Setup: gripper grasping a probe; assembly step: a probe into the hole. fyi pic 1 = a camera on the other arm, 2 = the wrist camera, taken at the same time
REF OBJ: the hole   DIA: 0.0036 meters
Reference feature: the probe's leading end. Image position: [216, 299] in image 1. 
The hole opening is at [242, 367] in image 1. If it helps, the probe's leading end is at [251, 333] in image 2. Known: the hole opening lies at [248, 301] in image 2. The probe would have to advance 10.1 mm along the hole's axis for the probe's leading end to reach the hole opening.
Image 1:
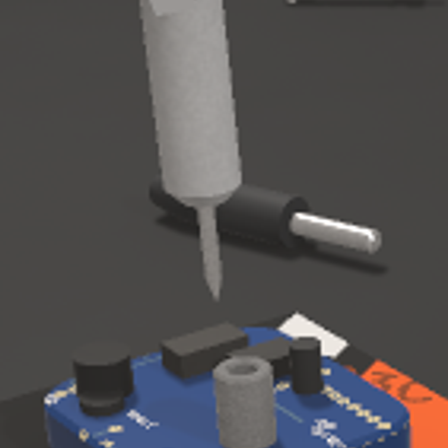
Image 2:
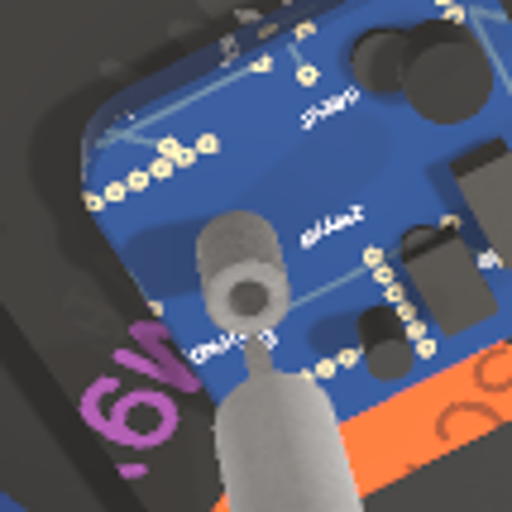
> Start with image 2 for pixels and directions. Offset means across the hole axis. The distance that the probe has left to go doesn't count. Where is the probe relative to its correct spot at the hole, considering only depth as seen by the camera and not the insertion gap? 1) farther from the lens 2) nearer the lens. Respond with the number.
2
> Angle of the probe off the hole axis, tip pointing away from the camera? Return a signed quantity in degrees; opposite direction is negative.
1
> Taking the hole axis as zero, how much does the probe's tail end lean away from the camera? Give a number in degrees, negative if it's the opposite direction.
-1
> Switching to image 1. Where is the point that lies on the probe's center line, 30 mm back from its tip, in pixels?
[188, 64]
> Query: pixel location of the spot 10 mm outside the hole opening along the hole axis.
[236, 295]
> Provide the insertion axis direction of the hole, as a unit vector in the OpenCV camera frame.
[-0.01, 0.87, 0.49]
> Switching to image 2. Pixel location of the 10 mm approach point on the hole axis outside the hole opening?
[260, 358]
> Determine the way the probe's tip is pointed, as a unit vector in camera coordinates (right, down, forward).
[-0.24, -0.42, 0.88]
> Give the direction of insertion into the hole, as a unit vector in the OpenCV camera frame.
[-0.22, -0.44, 0.87]
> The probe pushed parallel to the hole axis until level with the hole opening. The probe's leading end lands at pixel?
[239, 276]
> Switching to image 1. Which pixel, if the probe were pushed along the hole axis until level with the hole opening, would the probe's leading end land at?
[222, 372]
